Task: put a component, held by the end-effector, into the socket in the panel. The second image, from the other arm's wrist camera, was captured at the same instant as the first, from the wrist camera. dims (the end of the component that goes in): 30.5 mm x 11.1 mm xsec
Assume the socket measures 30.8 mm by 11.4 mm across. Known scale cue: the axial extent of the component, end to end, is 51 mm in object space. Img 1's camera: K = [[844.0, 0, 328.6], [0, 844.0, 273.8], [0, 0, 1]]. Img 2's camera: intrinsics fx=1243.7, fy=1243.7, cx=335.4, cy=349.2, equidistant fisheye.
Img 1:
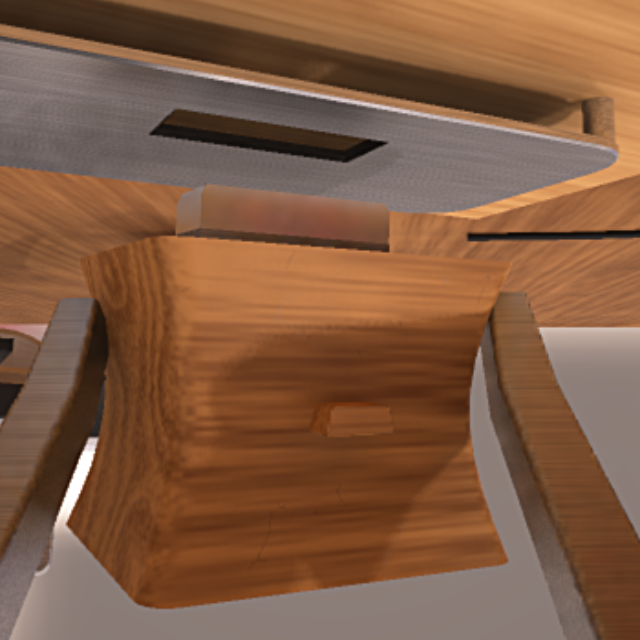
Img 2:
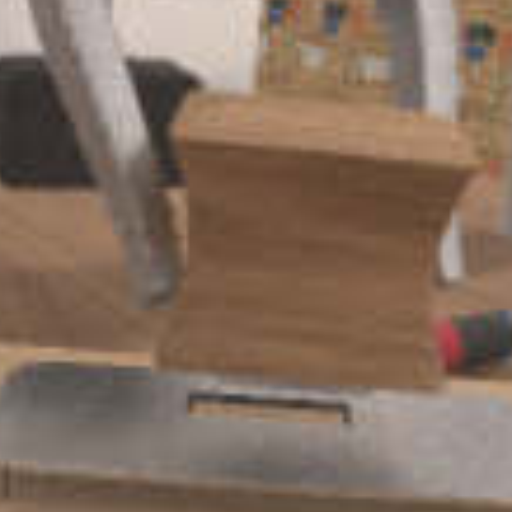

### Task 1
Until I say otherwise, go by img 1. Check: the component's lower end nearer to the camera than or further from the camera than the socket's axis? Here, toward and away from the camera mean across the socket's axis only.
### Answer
Further
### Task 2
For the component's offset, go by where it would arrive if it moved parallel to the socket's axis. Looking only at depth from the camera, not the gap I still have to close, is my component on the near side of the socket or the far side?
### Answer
It's on the far side.
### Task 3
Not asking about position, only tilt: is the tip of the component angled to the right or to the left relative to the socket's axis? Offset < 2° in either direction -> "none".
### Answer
none
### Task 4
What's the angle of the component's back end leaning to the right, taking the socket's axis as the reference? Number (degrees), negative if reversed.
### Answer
-1
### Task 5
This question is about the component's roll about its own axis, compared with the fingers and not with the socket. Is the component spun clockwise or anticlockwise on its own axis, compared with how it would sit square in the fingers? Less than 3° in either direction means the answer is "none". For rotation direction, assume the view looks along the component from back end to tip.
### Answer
Clockwise
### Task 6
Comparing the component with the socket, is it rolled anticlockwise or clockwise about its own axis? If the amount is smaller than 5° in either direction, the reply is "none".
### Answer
none
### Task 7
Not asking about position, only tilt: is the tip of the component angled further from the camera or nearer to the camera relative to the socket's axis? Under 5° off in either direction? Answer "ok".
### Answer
ok
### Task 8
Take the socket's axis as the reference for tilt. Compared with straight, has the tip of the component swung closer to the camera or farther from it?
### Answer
closer
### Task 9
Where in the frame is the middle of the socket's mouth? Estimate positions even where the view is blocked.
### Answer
[270, 138]
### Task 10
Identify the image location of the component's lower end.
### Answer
[285, 198]
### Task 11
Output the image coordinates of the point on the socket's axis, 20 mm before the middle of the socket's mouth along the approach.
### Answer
[268, 273]
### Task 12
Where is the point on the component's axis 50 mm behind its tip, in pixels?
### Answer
[274, 533]
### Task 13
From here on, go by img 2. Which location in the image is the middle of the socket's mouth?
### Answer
[268, 408]
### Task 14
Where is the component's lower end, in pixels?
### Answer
[294, 380]
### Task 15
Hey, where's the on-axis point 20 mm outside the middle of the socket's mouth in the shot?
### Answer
[277, 312]
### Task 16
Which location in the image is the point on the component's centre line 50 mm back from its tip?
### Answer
[322, 128]
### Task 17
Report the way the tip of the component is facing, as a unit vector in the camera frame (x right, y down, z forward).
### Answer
[-0.11, 0.93, 0.36]
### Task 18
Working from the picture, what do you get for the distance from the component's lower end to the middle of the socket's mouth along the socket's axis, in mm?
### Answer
7.7 mm
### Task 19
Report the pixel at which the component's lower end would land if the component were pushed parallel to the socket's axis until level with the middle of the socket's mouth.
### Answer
[290, 417]
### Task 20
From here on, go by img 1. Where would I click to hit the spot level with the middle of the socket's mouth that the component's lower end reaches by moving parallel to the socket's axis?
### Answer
[286, 149]
